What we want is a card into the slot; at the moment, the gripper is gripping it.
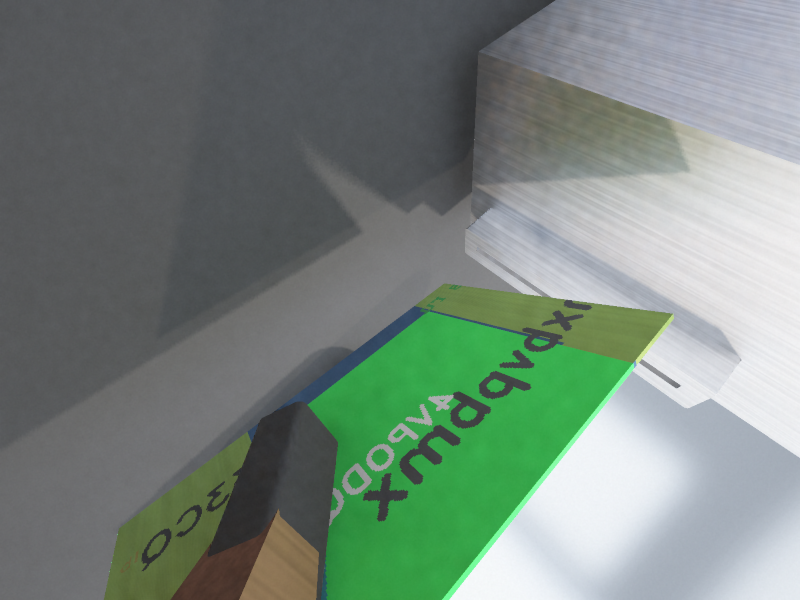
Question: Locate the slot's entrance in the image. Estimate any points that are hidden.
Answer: [563, 308]

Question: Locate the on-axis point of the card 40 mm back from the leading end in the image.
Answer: [381, 422]

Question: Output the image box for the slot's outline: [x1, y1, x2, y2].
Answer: [477, 247, 680, 387]

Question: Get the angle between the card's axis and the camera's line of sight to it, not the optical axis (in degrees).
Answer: 52 deg

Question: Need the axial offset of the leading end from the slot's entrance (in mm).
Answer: 10.6 mm

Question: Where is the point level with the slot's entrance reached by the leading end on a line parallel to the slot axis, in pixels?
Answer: [556, 265]

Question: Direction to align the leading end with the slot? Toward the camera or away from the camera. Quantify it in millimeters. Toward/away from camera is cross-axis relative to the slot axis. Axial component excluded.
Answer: away, 11.4 mm

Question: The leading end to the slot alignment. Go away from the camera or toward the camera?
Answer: away

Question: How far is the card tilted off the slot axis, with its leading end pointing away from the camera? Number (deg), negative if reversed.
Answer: 9

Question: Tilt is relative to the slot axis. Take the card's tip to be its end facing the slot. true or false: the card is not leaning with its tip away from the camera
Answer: false

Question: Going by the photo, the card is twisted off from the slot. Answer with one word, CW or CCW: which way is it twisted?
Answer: CCW

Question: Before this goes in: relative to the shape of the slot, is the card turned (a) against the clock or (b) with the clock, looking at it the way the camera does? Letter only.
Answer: a
